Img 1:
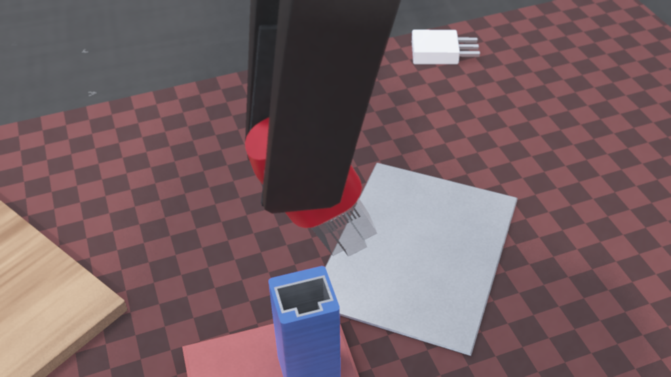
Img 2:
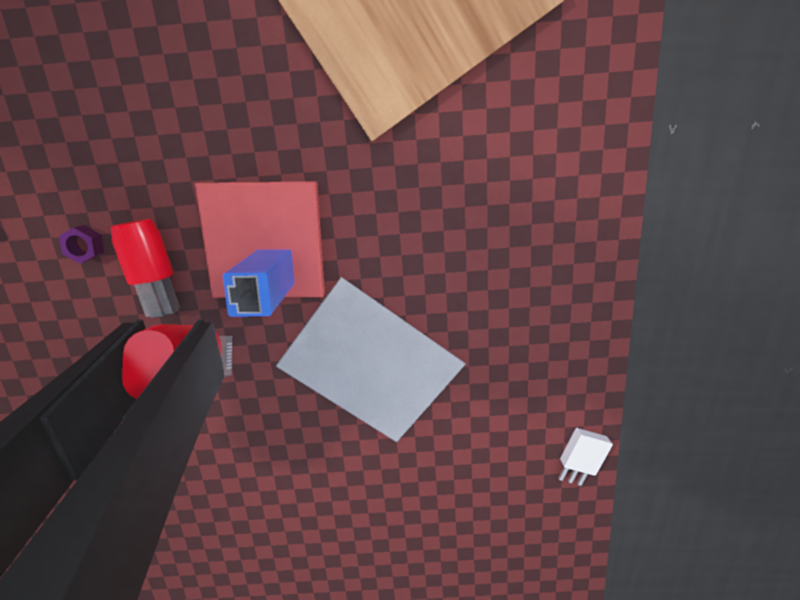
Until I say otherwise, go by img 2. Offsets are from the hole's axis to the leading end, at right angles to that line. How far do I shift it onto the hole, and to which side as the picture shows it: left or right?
2.2 mm to the right
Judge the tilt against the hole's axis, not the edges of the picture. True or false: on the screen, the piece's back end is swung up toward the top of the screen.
True
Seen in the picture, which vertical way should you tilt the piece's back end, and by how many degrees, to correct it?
Down, 23°
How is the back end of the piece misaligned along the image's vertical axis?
Tilted up
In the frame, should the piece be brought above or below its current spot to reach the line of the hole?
Above
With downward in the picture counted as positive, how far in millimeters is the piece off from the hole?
+11.9 mm
